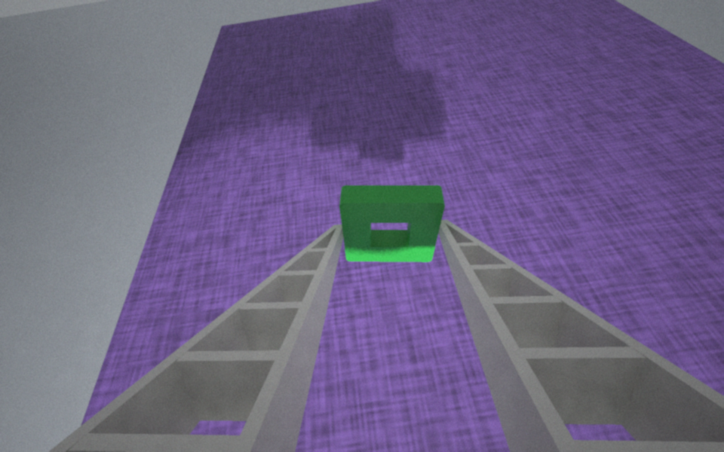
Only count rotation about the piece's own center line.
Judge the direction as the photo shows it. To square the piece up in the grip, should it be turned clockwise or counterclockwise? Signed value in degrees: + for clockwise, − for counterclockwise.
-3

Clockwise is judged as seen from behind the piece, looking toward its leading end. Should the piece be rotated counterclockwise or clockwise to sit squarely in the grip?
counterclockwise

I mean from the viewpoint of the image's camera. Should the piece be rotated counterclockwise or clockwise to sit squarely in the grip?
counterclockwise

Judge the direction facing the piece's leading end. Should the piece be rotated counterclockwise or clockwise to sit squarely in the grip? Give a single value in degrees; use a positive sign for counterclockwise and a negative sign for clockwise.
-3
